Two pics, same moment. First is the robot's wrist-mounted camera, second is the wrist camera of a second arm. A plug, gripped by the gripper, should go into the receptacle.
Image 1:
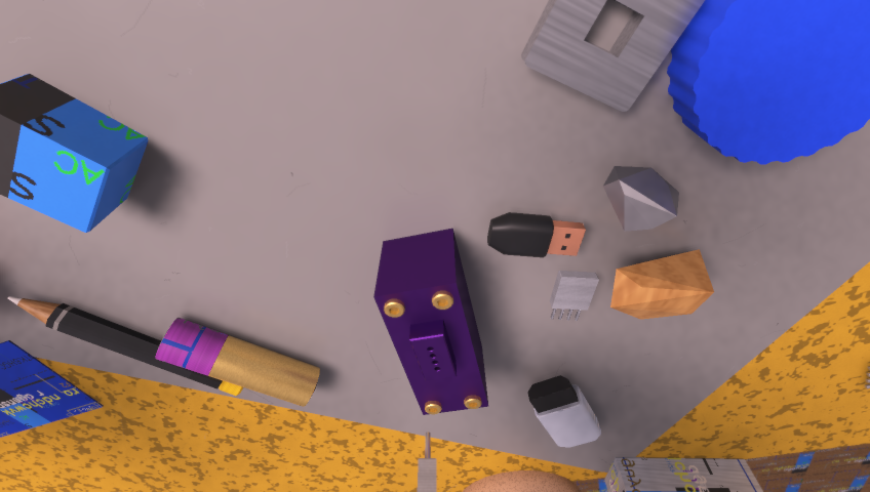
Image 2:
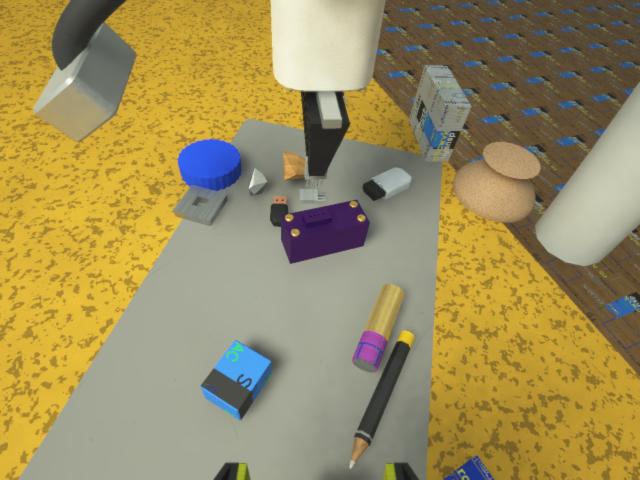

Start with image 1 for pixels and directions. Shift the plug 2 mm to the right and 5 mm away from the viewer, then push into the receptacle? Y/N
No. Turn the plug 13 deg anticlockwise, as seen from its back end. Then make that move, and guide it straight in.
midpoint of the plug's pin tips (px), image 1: [428, 443]
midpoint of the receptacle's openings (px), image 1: [433, 359]
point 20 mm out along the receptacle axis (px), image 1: [433, 412]
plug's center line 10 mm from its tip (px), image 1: [427, 481]
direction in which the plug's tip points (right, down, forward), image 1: [0.00, -0.61, 0.79]
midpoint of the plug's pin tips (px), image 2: [314, 185]
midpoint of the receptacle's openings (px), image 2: [317, 214]
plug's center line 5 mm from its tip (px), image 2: [315, 180]
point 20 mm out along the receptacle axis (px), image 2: [319, 196]
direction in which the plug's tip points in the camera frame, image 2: [-0.11, 0.62, 0.77]
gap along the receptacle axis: 33 mm
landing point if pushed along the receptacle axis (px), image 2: [311, 216]
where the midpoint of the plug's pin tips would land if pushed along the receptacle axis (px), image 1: [429, 350]
